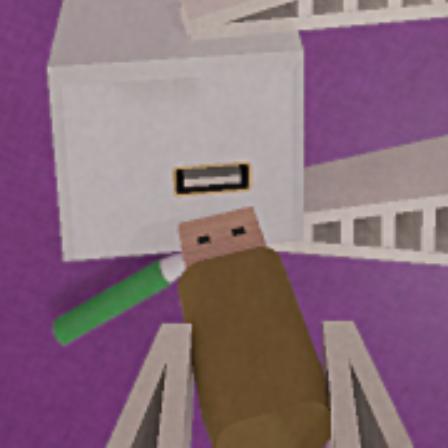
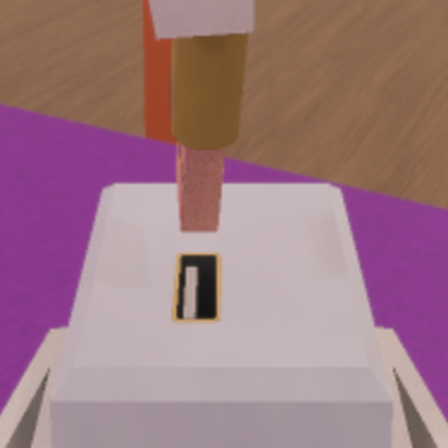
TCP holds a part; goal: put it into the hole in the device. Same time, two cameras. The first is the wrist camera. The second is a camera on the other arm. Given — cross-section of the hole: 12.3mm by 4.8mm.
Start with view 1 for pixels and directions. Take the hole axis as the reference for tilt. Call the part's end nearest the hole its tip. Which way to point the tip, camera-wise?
Toward the camera.
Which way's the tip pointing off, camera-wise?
Away from the camera.
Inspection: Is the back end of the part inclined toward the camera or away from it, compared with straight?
The back end is inclined 3.9° toward the camera.
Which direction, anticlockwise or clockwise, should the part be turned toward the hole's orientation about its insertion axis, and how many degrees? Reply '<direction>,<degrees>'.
clockwise,5.5
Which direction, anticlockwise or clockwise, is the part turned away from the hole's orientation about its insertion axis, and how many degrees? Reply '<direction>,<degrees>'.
anticlockwise,5.5
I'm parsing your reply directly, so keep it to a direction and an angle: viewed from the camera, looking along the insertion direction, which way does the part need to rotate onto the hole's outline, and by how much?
clockwise 5.5°
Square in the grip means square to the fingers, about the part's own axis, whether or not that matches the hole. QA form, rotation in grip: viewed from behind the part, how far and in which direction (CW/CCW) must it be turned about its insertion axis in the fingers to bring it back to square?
6.3° CW
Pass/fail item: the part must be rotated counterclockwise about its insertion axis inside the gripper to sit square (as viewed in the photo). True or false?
False
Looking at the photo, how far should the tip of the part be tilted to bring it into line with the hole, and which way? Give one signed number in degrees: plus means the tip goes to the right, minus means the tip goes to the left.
6.0°
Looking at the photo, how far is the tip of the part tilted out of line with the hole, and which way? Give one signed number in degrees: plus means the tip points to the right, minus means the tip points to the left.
-6.0°
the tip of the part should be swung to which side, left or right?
right
